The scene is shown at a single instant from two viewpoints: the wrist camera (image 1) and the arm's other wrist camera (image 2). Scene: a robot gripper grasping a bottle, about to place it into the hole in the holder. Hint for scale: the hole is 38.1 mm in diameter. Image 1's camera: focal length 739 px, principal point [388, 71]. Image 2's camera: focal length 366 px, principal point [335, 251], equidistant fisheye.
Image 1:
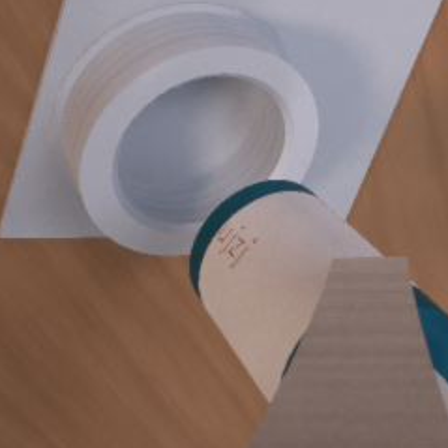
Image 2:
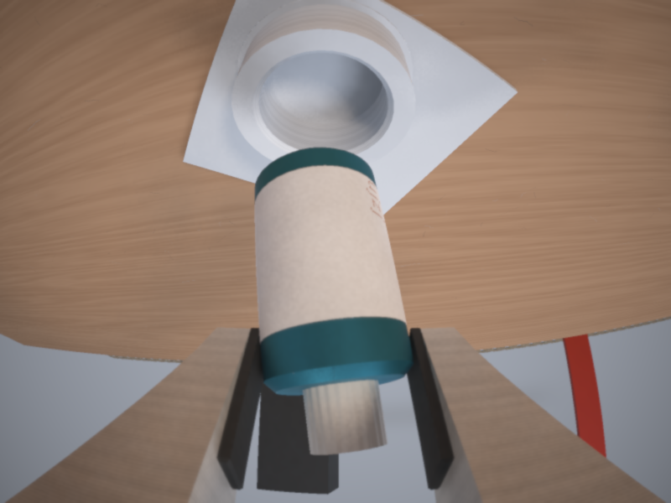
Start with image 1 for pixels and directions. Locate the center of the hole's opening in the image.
[208, 156]
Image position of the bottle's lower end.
[256, 242]
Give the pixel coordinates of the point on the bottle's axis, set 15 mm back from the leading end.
[292, 283]
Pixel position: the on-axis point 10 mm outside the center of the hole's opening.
[225, 182]
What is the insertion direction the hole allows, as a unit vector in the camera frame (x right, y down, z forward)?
[-0.52, -0.45, 0.73]
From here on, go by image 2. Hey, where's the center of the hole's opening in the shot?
[323, 111]
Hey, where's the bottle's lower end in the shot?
[314, 181]
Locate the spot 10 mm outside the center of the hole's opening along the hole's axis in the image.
[322, 133]
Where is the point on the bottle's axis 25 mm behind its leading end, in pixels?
[326, 278]
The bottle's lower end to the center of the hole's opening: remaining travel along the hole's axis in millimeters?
28.3 mm
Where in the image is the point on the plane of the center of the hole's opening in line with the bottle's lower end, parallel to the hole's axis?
[318, 109]
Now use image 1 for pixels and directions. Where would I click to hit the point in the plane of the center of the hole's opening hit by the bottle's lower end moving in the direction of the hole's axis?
[206, 162]
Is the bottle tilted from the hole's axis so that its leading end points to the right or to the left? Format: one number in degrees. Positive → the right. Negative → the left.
-6
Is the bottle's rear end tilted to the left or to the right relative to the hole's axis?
right
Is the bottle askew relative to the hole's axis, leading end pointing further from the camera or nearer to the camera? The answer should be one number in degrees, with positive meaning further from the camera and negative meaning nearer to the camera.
6
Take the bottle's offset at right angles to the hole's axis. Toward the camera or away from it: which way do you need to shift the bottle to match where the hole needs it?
Toward
